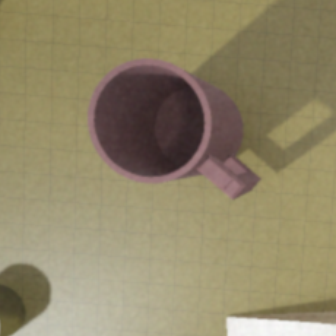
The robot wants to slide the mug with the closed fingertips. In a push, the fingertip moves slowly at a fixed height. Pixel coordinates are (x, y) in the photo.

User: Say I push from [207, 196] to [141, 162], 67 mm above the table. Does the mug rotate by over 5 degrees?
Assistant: Yes.

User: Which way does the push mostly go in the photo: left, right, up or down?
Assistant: left
